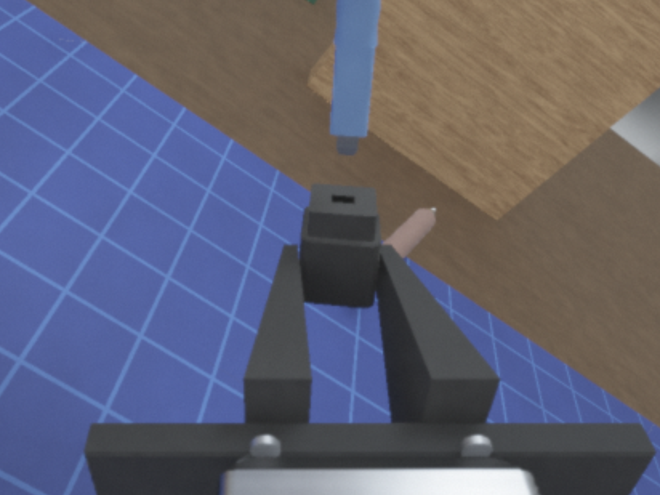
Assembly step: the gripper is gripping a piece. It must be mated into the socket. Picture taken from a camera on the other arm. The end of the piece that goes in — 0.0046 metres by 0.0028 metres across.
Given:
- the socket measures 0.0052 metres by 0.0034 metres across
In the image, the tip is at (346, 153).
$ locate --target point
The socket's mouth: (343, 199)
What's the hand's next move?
It's lined up and straight, so guide it straight in.

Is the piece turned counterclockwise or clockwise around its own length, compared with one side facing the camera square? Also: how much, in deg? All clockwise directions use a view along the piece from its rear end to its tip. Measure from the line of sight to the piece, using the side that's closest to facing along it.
Can't tell exactly from this view: probably between 15° clockwise and 20° counterclockwise. I'd look again from closer, or from another side.

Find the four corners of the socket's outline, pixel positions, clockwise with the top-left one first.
(331, 194), (354, 196), (354, 203), (331, 202)

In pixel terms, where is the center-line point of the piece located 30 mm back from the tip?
(357, 15)

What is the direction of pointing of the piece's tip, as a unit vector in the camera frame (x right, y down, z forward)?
[-0.02, 0.90, 0.44]

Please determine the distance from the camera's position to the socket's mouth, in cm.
14.2 cm

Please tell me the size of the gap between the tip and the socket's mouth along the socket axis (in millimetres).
11.6 mm

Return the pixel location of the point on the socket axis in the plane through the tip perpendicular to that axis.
(346, 152)

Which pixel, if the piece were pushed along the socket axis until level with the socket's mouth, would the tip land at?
(342, 199)

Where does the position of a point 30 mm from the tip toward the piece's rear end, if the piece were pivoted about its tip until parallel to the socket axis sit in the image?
(357, 14)
